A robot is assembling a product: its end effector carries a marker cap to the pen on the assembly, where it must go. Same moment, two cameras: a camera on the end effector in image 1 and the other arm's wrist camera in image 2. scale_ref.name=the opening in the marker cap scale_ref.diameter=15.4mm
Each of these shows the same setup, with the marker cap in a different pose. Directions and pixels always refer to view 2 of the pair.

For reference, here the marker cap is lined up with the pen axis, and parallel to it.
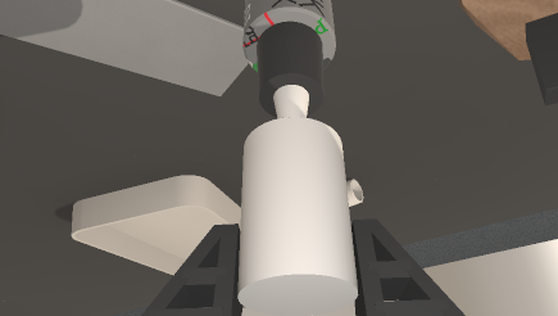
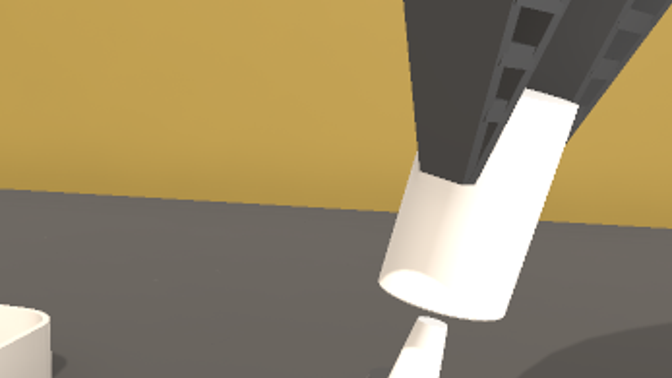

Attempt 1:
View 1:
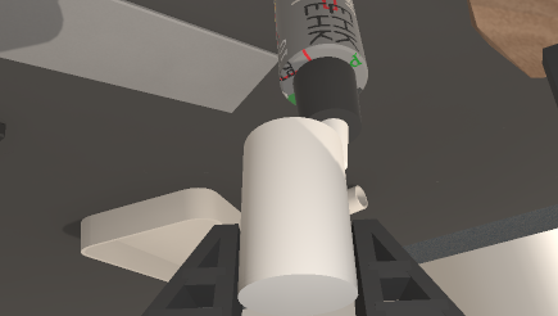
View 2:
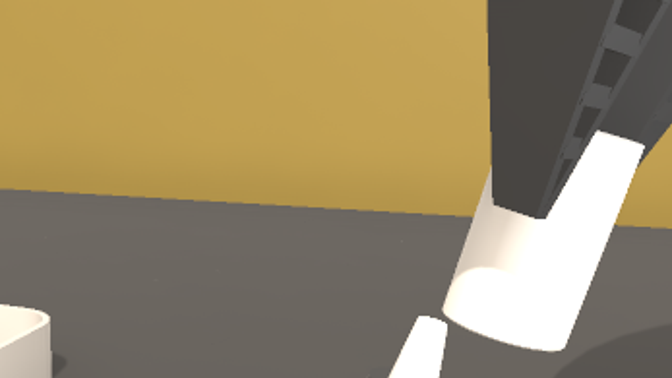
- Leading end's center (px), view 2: (502, 328)

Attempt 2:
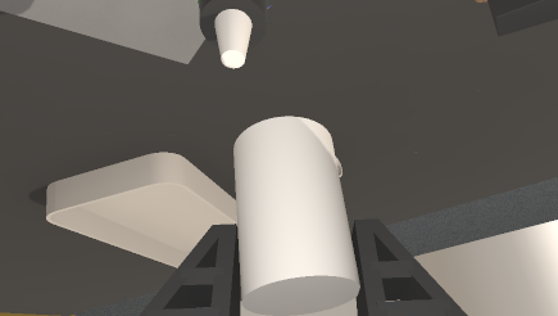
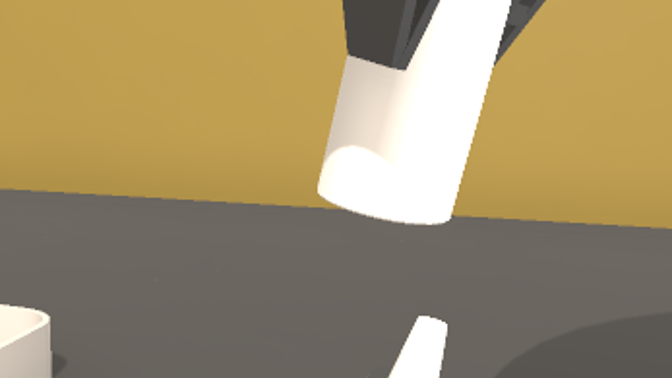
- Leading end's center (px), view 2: (382, 205)
